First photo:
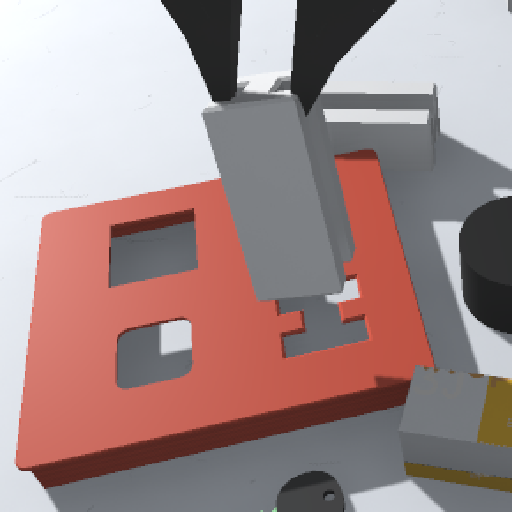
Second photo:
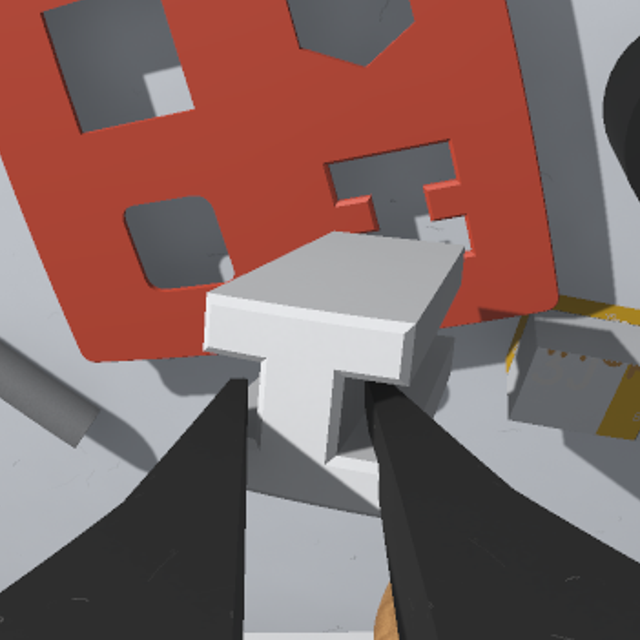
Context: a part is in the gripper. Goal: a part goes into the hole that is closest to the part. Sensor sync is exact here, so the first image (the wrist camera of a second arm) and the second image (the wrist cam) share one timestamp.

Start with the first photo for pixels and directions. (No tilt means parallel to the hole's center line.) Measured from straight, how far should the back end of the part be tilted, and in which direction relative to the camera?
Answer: 20°, toward the camera
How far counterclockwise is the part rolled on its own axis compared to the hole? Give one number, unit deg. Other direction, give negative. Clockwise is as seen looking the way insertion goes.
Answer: -15
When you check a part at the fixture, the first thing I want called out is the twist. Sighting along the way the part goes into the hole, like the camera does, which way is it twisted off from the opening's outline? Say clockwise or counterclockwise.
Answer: clockwise
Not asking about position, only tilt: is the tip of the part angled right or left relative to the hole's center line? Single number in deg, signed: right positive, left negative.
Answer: 0
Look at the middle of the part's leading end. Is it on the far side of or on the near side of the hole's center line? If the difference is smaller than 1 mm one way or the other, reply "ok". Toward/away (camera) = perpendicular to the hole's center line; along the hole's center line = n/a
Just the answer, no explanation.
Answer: Near side
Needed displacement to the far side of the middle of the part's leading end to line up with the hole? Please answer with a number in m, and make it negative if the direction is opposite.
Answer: 0.0074
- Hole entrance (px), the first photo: [321, 315]
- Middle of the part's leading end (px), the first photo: [308, 276]
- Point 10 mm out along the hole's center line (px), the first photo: [317, 298]
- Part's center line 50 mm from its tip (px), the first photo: [273, 141]
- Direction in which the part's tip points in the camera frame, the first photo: [0.16, 0.88, 0.44]
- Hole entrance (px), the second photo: [400, 210]
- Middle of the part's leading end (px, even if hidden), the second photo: [393, 302]
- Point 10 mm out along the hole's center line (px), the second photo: [397, 228]
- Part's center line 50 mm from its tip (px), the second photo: [332, 372]
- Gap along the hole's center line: 0.0308 m
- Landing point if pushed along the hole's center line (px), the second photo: [404, 237]
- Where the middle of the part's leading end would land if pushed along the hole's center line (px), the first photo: [322, 331]
